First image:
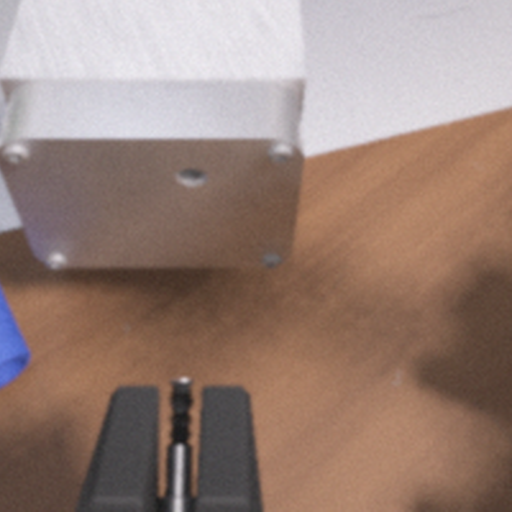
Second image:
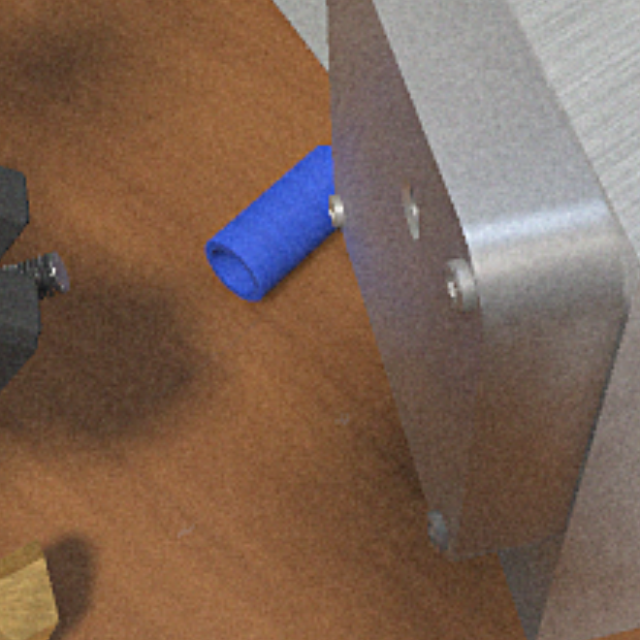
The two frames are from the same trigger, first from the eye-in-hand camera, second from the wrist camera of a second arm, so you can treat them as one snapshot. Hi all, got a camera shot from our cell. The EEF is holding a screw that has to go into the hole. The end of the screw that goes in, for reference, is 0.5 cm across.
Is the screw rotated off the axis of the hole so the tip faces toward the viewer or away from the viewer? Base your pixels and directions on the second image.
Toward
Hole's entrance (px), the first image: (191, 177)
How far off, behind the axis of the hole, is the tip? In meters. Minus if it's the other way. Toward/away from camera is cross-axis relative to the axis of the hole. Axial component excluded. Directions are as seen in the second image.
-0.0010
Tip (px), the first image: (182, 380)
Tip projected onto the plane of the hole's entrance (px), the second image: (410, 201)
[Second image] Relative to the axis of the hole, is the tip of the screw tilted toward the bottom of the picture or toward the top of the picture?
Up
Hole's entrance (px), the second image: (410, 209)
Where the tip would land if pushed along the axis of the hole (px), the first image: (191, 174)
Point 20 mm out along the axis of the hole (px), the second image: (240, 243)
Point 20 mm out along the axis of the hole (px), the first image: (187, 269)
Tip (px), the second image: (61, 271)
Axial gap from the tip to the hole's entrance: 0.0401 m
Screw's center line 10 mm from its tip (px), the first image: (179, 449)
